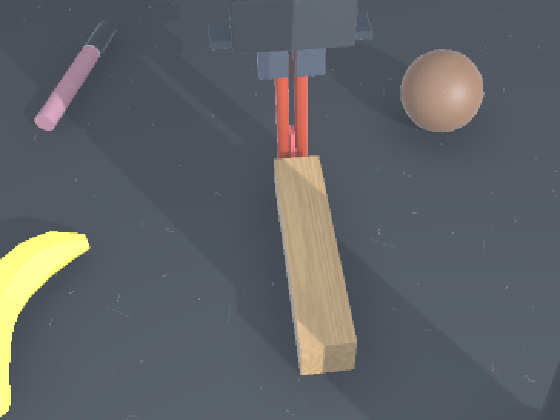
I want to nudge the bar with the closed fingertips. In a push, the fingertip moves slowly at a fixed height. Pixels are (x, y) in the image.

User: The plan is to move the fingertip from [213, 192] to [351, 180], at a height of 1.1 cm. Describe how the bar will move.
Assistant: It slides, and turns clockwise by about 35° (seen from above).
